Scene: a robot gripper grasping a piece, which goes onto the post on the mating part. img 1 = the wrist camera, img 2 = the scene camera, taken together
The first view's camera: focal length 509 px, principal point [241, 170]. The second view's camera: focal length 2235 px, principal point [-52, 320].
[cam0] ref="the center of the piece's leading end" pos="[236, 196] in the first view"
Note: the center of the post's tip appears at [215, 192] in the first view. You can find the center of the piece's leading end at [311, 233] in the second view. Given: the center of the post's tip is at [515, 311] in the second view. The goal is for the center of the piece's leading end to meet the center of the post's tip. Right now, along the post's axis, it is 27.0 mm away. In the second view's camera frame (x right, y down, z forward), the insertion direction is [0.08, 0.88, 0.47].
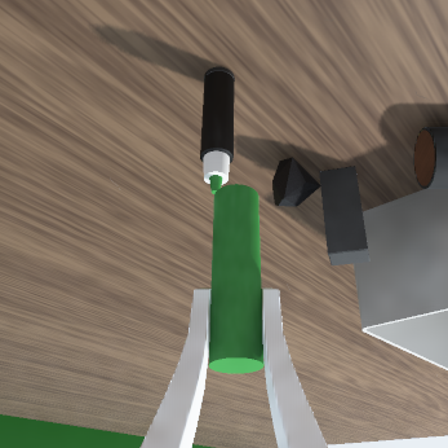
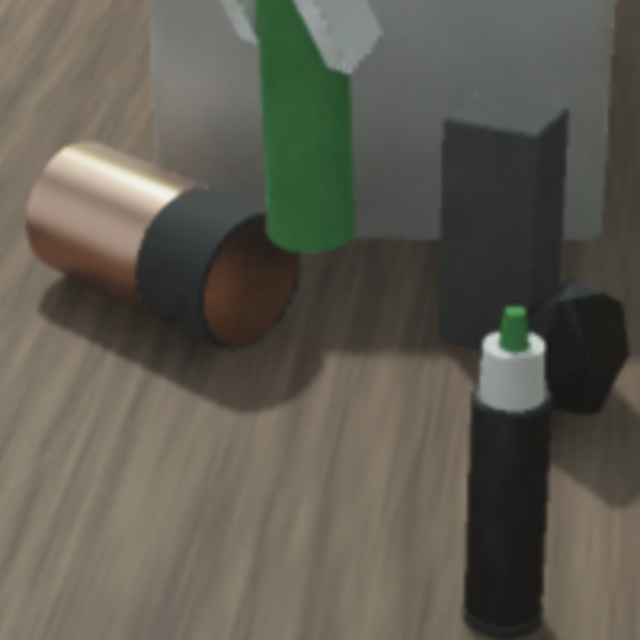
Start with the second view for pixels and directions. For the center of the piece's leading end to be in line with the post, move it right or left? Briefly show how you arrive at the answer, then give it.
Leading end at [311, 233], post at [515, 311]
Gap along the axis ≈ 27.0 mm
Pushed straight on, it lands at [312, 379]
Its miss has a component of 201.6 px left
Scale that way ≈ 6.02 px/mm
Offset = 201.6 / 6.02 = 33.5 mm
Final answer: Right

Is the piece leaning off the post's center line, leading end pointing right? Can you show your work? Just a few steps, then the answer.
Leading end at [311, 233]
30 mm back along its center line: [304, 60]
If it were straight, that would be at [310, 58]
The difference has a component of 5.8 px left
At about 6.55 px/mm, that's 5.8 / 6.55 = 0.9 mm
Its back end leans asin(0.9 / 30) = 2° that way, so its leading end points right
Final answer: Yes

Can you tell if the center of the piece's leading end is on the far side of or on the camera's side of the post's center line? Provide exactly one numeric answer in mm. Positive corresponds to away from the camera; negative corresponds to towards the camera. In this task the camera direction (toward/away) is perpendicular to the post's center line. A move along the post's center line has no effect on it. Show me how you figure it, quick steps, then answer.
The second view: leading end at [311, 233], post at [515, 311]
The first view: leading end at [236, 196], post at [215, 192]
Let g be the gap along the axis, d the offset away from the second view's camera, and s the offset to the right in the second view
s ≈ -33.5 mm
In the second view it looks 11.3 mm out along the axis: 0.88 g + 0.47 d + 0.02 s = 11.3
In the first view it looks 6.5 mm across the axis (right is positive): 0.69 d - 0.72 s = 6.5
Solving: g = 27.2 mm, d = -25.5 mm
Final answer: -25.5
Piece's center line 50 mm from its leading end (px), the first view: [236, 361]
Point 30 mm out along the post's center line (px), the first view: [213, 260]
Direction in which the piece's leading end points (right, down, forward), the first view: [-0.01, -0.80, 0.60]
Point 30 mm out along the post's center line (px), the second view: [522, 152]
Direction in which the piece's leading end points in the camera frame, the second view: [0.11, 0.87, 0.48]
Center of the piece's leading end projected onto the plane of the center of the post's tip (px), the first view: [236, 128]

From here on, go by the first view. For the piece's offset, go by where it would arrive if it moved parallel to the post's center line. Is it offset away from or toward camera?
Toward

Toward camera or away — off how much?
41.3 mm toward the camera.
